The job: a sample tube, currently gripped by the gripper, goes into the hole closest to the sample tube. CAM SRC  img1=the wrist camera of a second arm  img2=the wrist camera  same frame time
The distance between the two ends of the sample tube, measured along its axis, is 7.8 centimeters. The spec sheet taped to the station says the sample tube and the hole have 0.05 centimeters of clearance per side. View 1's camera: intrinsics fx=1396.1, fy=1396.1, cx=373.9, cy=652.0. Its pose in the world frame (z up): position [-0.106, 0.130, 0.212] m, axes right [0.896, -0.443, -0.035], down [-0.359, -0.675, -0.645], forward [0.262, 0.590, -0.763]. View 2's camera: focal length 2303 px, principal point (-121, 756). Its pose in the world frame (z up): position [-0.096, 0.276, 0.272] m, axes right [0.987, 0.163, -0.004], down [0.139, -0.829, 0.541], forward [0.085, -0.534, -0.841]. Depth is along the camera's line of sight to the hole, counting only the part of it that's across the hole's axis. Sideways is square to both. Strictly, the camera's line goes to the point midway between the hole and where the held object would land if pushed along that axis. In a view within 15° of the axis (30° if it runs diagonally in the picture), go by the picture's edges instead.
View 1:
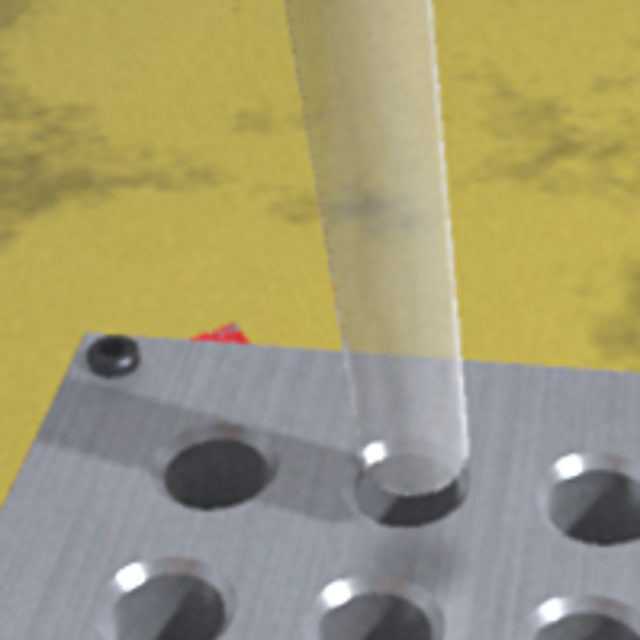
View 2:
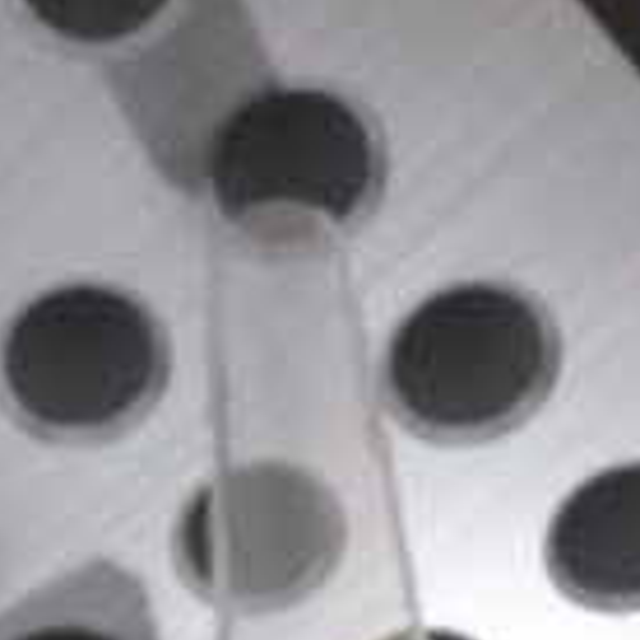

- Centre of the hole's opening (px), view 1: (405, 481)
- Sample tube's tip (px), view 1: (415, 459)
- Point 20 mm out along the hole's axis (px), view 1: (401, 325)
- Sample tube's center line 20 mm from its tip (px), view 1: (395, 299)
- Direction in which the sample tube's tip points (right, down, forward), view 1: [0.11, 0.59, 0.80]
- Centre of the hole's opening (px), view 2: (293, 172)
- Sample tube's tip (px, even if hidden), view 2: (277, 268)
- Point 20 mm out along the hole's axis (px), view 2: (339, 276)
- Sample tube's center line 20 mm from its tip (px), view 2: (291, 386)
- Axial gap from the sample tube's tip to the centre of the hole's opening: 7.2 mm
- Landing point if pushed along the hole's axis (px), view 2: (263, 232)
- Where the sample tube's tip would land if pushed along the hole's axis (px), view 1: (416, 511)

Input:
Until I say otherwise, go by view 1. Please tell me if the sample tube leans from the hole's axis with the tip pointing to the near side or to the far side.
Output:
Far side

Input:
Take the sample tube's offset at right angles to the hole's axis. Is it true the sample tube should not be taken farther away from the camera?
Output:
No

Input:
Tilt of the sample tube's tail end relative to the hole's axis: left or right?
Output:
Left

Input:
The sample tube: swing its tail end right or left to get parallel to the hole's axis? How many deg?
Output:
4° right

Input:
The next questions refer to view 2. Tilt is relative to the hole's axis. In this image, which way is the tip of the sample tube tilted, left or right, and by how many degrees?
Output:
Right, 5 degrees
